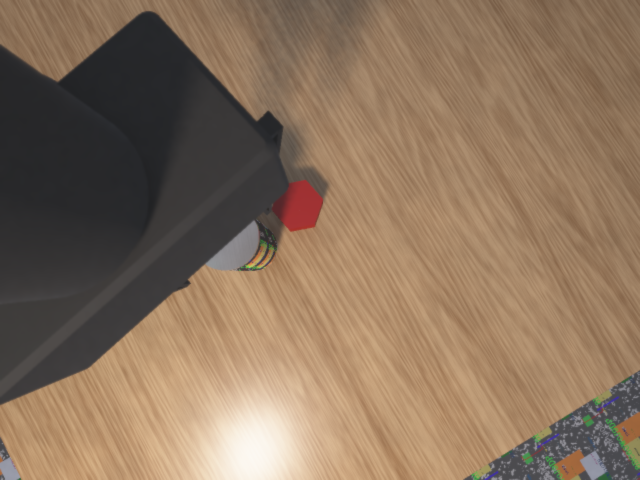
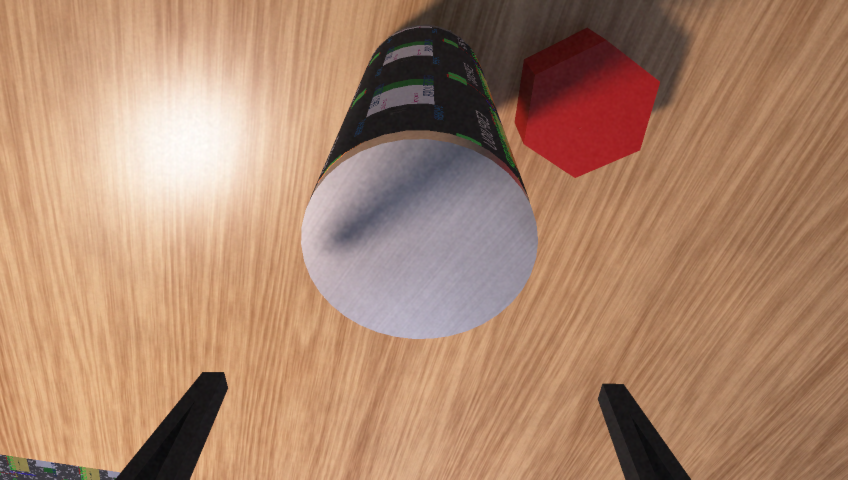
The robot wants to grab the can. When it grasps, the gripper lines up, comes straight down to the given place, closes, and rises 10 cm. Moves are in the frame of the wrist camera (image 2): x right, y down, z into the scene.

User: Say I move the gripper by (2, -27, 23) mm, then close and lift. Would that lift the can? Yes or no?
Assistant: Yes

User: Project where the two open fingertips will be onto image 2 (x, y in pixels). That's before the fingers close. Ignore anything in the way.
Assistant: (271, 239) and (573, 249)

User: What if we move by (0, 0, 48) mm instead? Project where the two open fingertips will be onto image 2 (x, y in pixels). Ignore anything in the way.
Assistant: (291, 333) and (541, 341)

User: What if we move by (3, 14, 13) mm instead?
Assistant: (262, 429) and (594, 439)

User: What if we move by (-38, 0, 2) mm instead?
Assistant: (33, 378) and (402, 388)

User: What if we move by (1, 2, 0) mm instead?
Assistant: (231, 390) and (605, 400)

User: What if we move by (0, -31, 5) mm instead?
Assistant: (235, 218) and (591, 230)

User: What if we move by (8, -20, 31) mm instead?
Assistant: (303, 265) and (587, 274)
